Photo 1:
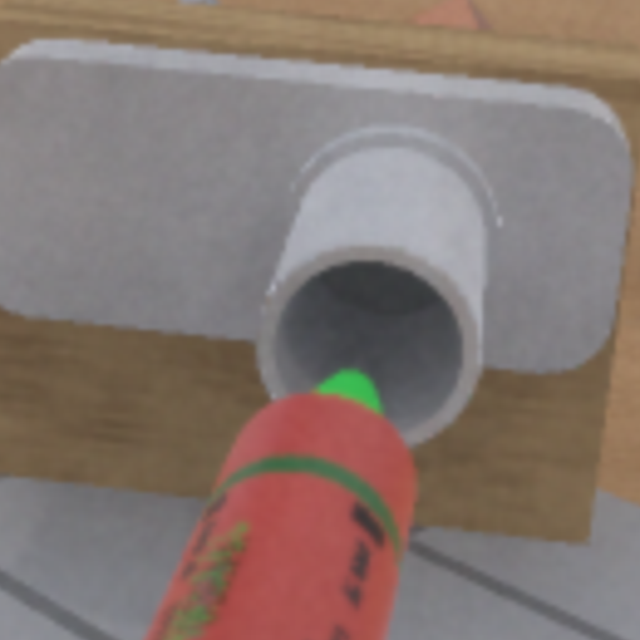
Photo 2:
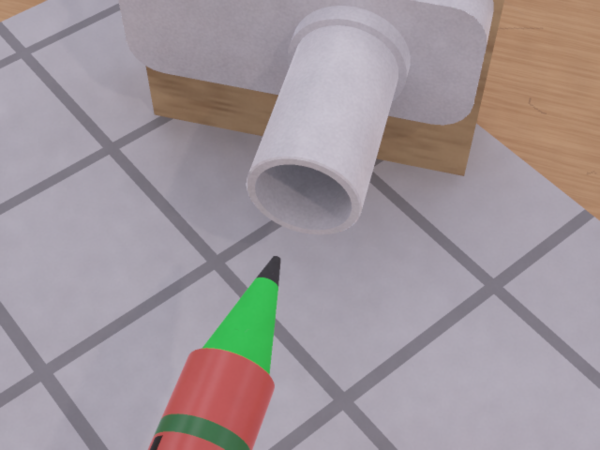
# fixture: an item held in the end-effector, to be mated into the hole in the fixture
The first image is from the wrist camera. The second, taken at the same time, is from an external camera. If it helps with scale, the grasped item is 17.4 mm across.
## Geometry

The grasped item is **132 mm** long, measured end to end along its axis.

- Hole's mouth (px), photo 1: (368, 350)
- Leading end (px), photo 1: (358, 370)
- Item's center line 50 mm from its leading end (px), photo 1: (283, 598)
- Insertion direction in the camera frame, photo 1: [0.12, -0.28, 0.95]
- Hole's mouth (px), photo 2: (302, 198)
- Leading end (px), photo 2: (276, 258)
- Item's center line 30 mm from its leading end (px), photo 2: (226, 384)
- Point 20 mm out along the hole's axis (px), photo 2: (279, 269)
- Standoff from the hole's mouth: 21.2 mm
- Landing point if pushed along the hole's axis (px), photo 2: (302, 181)
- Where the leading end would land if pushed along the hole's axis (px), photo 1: (371, 303)
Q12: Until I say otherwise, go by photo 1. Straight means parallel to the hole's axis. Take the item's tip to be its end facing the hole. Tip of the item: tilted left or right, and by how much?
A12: Right by 3°
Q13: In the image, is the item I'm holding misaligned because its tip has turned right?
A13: Yes
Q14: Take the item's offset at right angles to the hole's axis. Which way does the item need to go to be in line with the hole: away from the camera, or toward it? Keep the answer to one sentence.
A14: It needs to go away from the camera.
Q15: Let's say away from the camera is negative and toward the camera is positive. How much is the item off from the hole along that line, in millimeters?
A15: +6.0 mm
